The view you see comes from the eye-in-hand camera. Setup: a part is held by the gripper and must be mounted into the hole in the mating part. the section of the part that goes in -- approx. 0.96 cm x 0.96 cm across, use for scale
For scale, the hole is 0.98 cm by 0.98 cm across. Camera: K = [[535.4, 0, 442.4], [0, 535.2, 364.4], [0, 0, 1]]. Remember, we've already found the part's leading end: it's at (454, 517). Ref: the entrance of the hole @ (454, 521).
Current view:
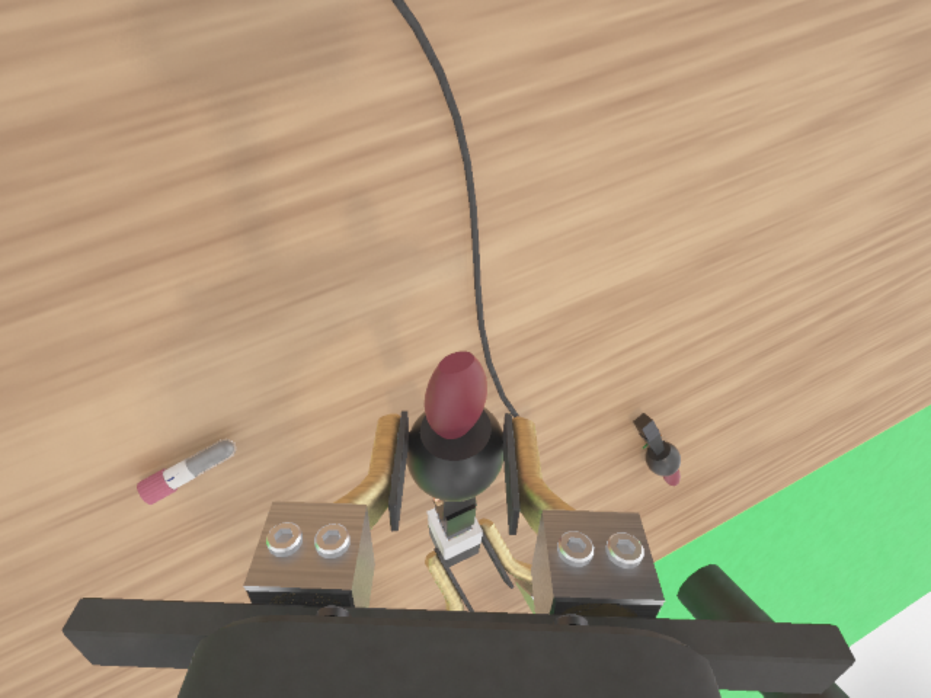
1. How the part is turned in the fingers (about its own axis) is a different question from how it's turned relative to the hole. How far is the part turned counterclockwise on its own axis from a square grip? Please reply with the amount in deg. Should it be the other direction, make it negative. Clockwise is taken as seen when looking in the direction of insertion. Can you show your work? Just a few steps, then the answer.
Across its tip, its midline runs from (442, 523) to (467, 511)
Square in the fingers, that would run from (440, 517) to (468, 518)
So it's rolled about 27° counterclockwise
Final answer: 27

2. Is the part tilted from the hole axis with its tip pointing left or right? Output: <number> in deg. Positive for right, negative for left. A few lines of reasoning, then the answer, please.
Tip at (454, 517)
50 mm back along its center line: (455, 456)
If it were straight, that would be at (456, 455)
The difference has a component of 1.0 px left
At about 4.02 px/mm, that's 1.0 / 4.02 = 0.2 mm
Its back end leans asin(0.2 / 50) = 0° that way
Final answer: 0

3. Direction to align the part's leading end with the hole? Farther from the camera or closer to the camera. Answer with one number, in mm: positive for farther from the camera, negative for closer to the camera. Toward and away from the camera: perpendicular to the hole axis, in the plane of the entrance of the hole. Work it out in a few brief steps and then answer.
Tip at (454, 517), hole at (454, 521)
Gap along the axis ≈ 19.1 mm
Pushed straight in, it lands at (454, 534)
Its miss has a component of 12.8 px closer to the camera
Scale that way ≈ 2.79 px/mm
Offset = 12.8 / 2.79 = 4.6 mm
Final answer: 4.6

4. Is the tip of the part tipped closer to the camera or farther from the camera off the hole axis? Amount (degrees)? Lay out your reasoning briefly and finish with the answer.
Tip at (454, 517)
50 mm back along its center line: (455, 456)
If it were straight, that would be at (456, 455)
The difference has a component of 0.9 px closer to the camera
At about 3.73 px/mm, that's 0.9 / 3.73 = 0.2 mm
Its back end leans asin(0.2 / 50) = 0° that way
Final answer: 0°
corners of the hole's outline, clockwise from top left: (436, 514), (460, 503), (472, 528), (448, 539)
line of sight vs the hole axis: 17°
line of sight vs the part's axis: 17°
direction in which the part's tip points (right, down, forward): [0.01, 0.54, 0.84]
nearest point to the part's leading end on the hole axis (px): (455, 503)
